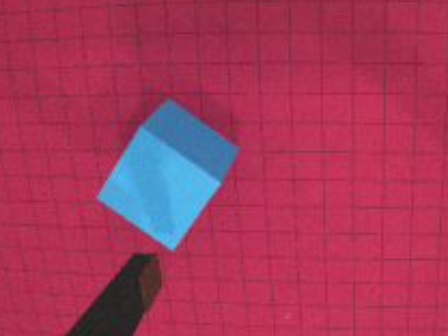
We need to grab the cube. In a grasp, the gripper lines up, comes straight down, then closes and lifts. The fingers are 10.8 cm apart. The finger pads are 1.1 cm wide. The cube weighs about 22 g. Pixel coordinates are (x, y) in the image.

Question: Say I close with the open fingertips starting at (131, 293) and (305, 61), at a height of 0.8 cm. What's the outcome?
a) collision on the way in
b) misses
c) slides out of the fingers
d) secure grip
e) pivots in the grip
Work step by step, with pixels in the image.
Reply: Way in: clear.
The fingers overlap it by 2.1 cm from their tips.
Width at the pads: 2.9 cm
Once gripped, the pads press on it head-on.
Weight: about 22 g
Center of mass: (170, 172), 1.3 cm horizontally from the middle of where it's gripped
The pads can hold that.
Answer: d
